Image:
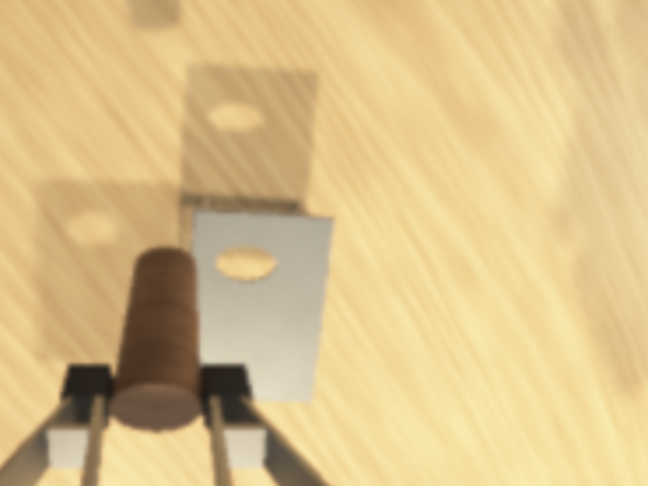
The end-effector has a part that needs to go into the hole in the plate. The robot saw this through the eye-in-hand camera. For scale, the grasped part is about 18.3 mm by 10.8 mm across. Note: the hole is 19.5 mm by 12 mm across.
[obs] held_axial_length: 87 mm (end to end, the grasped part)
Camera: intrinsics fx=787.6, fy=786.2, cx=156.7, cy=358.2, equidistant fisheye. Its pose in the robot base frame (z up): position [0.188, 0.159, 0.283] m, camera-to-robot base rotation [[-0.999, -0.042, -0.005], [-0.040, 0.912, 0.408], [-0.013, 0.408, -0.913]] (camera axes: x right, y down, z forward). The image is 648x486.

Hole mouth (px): (246, 263)
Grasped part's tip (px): (165, 263)
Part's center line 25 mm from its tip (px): (163, 294)
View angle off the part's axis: 19.0°
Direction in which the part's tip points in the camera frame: [0.03, -0.44, 0.90]
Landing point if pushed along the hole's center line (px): (165, 243)
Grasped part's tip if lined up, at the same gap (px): (253, 286)
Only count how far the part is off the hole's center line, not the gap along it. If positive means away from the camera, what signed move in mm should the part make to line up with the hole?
+11.2 mm
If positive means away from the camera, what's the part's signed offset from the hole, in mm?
-11.2 mm
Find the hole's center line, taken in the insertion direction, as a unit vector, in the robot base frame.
[0.00, 0.00, -1.00]
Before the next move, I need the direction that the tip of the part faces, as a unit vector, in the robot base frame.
[-0.02, -0.03, -1.00]
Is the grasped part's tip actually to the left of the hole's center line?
Yes
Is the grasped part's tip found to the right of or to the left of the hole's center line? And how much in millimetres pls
24.5 mm left
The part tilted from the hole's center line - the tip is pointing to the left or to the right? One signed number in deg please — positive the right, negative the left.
1.5
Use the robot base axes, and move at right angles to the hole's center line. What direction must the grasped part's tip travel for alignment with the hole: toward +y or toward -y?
+y
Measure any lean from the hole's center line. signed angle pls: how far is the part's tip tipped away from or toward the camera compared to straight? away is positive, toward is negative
-1.6°
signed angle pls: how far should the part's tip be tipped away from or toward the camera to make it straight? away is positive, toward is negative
+1.6°
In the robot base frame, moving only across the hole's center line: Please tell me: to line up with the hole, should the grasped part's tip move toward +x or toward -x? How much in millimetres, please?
26.3 mm -x
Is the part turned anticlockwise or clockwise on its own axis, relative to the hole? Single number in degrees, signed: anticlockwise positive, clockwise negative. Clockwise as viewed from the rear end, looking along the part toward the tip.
2.3
